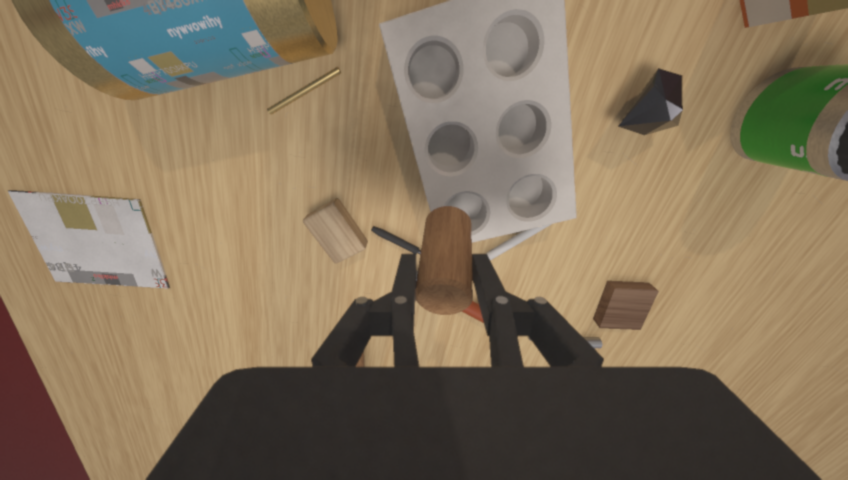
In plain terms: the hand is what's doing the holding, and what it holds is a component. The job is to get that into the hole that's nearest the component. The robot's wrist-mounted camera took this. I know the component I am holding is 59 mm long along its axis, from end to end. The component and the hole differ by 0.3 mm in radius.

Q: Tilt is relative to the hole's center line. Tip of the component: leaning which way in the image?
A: Right

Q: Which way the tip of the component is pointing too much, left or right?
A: It points too much to the right.

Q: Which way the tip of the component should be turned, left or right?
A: It should be turned to the left.

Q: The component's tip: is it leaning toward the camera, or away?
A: toward

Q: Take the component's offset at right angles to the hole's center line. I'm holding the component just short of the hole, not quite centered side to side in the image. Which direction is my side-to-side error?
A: Leftward.

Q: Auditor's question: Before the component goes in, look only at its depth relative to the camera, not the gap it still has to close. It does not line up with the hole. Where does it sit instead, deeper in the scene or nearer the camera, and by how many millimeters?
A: Nearer the camera, 5.2 mm
